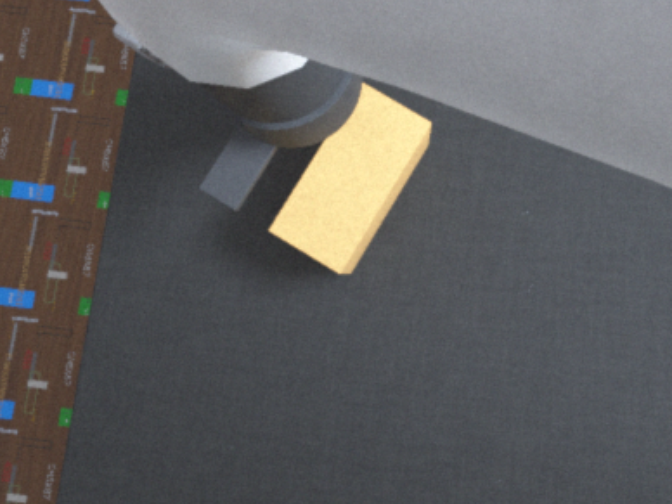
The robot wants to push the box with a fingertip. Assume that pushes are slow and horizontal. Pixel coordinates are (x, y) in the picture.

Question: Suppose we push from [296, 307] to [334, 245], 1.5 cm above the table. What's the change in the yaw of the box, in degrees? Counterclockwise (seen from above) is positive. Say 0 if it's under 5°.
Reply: 0
